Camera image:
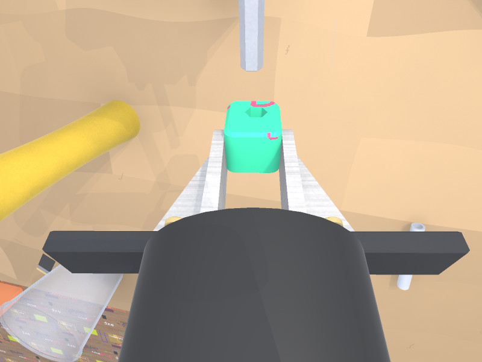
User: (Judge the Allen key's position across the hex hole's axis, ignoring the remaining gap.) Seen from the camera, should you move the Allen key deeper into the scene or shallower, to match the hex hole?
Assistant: Shallower
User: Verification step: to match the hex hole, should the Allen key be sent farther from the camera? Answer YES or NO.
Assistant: NO
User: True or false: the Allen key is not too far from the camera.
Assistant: False
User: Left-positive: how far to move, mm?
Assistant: -2 mm
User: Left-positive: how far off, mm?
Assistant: 2 mm
